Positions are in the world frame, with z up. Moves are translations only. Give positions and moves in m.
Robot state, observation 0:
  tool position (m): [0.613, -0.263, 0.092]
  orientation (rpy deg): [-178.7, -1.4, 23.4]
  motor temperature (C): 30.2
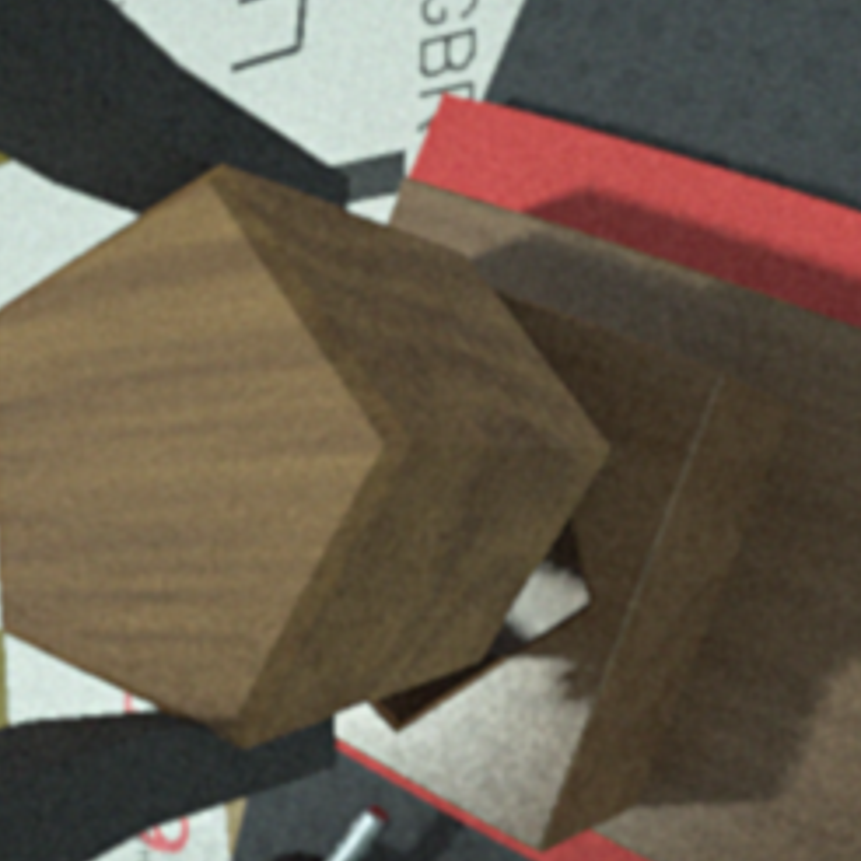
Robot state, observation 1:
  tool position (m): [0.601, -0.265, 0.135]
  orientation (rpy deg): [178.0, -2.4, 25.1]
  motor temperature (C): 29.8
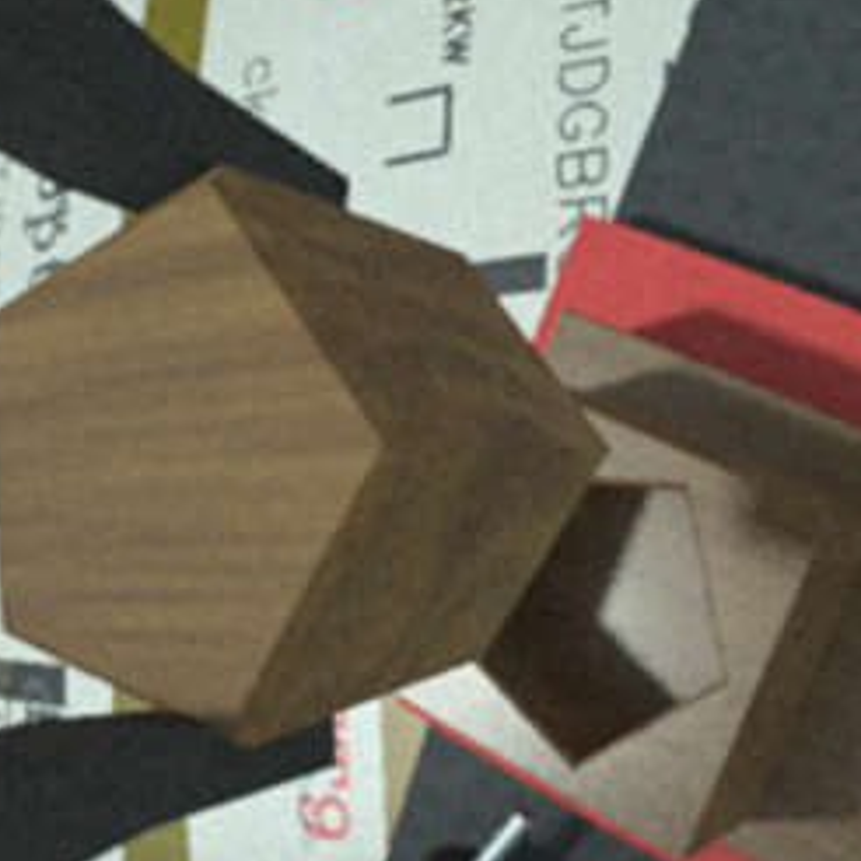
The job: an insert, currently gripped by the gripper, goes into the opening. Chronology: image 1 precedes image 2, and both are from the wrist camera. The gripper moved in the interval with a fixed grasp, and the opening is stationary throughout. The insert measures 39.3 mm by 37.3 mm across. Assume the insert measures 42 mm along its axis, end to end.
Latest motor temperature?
29.8 C
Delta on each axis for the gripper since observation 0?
[-0.012, -0.002, 0.043]
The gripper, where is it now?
[0.601, -0.265, 0.135]
